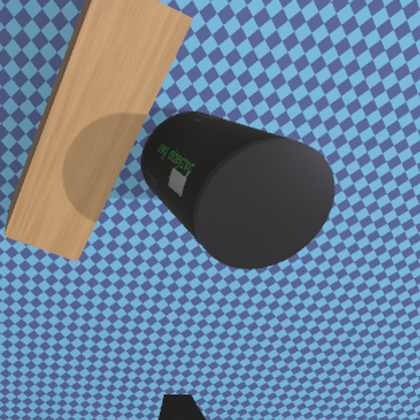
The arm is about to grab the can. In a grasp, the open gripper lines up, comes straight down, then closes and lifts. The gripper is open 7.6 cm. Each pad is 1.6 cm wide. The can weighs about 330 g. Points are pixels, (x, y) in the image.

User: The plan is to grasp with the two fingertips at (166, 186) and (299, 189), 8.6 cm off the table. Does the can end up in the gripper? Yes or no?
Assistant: Yes
